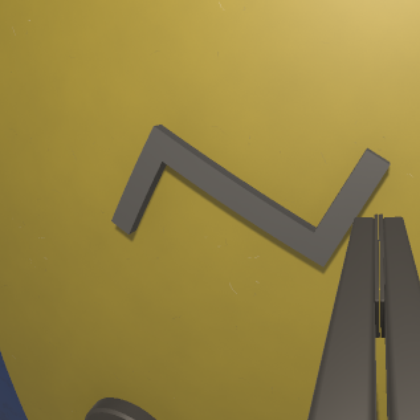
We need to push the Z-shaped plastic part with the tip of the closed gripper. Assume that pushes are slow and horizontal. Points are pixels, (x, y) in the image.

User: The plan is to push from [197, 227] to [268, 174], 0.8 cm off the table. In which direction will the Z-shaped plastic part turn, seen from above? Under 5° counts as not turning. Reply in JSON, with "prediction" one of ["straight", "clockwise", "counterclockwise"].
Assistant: {"prediction": "straight"}
